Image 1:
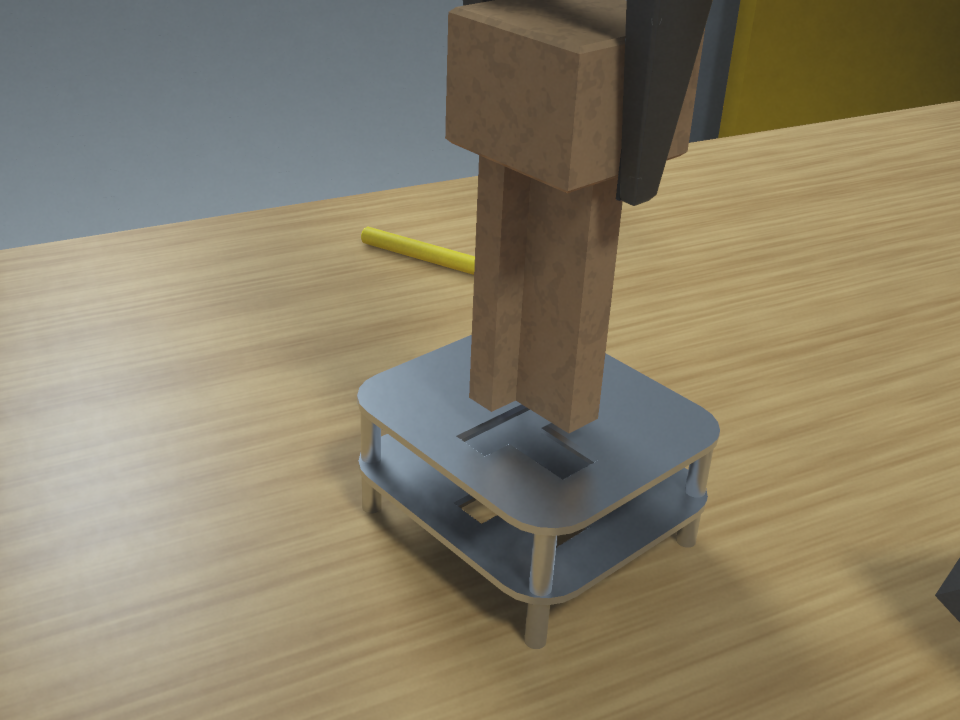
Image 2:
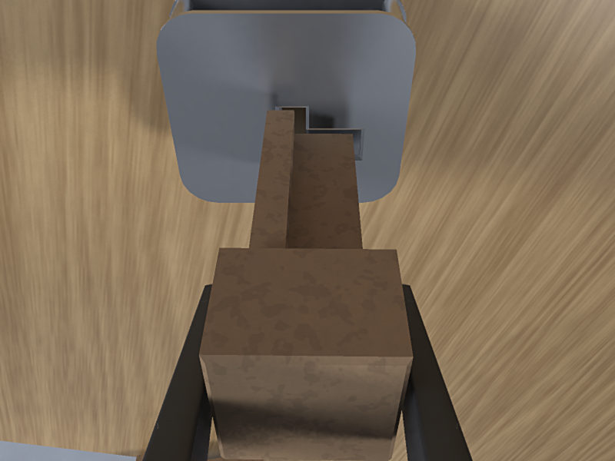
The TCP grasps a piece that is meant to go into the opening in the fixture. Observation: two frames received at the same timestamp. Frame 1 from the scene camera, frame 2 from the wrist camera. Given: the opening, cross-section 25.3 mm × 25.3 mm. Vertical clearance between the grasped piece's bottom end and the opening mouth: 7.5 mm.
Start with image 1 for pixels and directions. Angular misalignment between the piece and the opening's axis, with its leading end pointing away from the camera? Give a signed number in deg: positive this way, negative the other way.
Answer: -1
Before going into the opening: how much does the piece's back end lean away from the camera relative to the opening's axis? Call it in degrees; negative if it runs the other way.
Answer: 1
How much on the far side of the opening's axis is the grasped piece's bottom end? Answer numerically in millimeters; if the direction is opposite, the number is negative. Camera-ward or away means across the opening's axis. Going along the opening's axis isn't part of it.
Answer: 5
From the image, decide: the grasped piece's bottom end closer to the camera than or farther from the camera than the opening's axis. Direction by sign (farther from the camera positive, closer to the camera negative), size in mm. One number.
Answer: 5
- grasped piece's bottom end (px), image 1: [544, 402]
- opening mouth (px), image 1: [539, 441]
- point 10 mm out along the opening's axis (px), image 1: [542, 405]
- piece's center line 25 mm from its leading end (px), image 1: [552, 306]
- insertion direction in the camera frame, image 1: [-0.04, 0.85, 0.53]
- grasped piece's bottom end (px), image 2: [310, 147]
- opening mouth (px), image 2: [320, 144]
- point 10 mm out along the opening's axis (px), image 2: [320, 163]
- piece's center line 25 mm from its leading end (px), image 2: [309, 199]
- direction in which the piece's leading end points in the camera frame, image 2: [0.01, -0.67, 0.75]
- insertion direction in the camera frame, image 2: [0.00, -0.67, 0.74]
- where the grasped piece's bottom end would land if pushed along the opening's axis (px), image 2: [310, 133]
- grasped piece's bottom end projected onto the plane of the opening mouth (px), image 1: [542, 428]
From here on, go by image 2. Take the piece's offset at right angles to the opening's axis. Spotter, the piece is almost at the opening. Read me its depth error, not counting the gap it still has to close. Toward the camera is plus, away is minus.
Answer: +4 mm
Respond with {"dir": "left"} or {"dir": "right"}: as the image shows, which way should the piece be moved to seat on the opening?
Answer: {"dir": "right"}
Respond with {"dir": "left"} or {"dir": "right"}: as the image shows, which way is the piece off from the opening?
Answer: {"dir": "left"}
